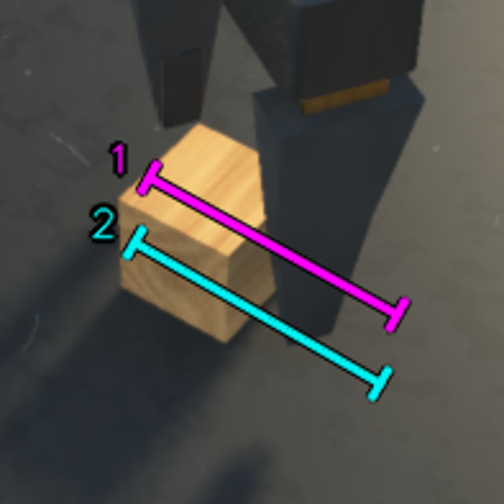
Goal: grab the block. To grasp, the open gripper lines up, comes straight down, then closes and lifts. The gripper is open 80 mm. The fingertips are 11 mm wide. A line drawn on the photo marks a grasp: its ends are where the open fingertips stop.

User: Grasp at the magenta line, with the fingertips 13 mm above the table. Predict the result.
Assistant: It's held firmly, and lifts cleanly.
